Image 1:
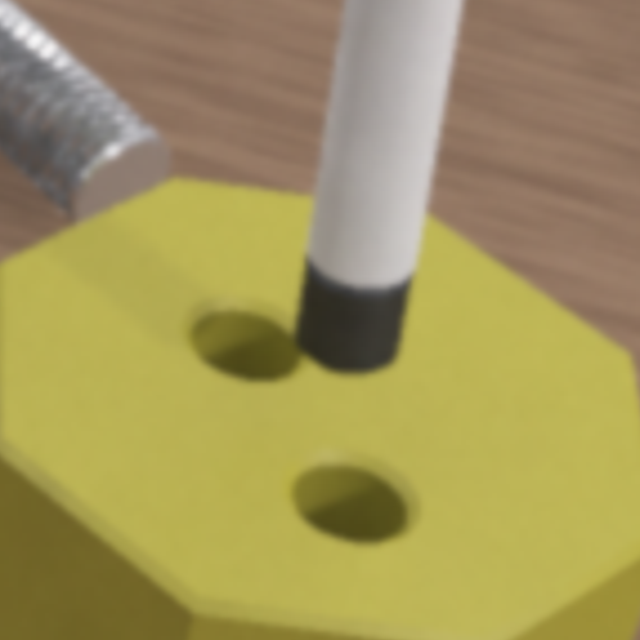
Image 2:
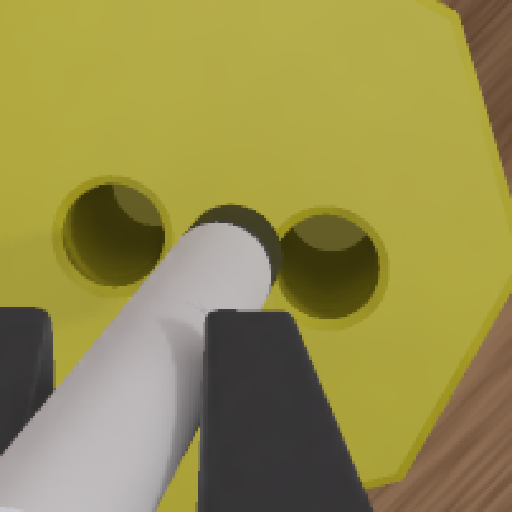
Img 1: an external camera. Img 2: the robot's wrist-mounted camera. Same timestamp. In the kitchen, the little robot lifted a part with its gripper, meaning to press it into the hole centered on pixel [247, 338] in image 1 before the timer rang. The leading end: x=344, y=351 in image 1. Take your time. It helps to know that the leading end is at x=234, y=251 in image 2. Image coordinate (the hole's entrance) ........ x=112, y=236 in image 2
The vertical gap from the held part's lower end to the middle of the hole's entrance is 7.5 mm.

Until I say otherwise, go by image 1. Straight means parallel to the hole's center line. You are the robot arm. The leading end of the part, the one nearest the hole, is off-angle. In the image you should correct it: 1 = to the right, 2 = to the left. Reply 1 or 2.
2

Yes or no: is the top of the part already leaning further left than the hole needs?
yes

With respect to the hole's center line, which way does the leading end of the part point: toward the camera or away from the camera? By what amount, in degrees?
toward, 1°

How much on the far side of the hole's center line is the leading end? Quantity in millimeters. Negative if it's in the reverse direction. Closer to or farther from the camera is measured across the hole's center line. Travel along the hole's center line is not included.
-7.7

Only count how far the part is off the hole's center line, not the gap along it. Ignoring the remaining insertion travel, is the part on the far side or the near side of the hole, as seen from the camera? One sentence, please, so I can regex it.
It is on the near side.
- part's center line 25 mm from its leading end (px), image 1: x=391, y=74
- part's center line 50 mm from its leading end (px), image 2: x=120, y=423
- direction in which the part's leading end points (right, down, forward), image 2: [0.21, -0.01, 0.98]
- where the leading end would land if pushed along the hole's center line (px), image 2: x=239, y=237
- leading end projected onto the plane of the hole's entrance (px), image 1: x=324, y=426
